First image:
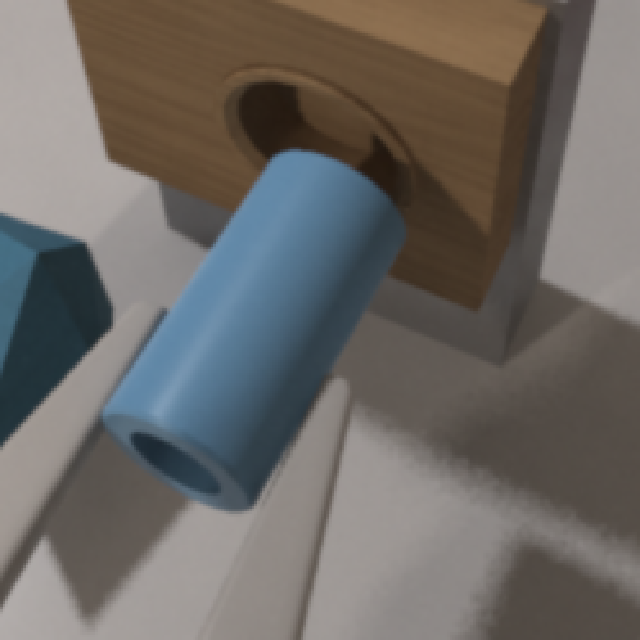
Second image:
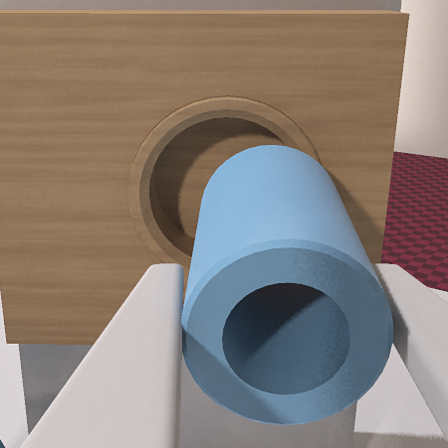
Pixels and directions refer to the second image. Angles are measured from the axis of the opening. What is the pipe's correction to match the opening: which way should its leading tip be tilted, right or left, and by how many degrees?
Left, 2.1 degrees
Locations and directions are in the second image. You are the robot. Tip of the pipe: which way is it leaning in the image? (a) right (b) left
a
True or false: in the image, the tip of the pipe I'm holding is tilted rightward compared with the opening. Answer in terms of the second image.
True
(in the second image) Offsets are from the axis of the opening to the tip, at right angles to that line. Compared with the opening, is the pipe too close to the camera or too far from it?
Too far
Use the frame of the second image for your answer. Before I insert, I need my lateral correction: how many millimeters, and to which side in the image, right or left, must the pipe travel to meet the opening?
7.7 mm, left
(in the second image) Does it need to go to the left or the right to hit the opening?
left
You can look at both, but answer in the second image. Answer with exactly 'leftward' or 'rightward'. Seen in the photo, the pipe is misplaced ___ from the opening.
rightward
